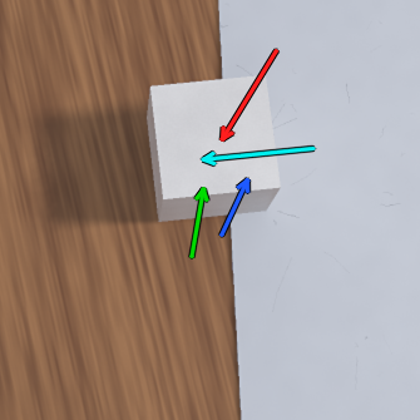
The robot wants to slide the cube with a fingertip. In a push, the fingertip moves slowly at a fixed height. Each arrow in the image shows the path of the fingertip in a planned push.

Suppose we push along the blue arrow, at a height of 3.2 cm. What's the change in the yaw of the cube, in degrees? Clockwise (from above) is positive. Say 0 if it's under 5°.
-12

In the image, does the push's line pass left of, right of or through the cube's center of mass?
Right of it

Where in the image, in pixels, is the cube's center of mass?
(210, 150)

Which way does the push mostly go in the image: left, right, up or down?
up

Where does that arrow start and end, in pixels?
From (221, 234) to (247, 180)
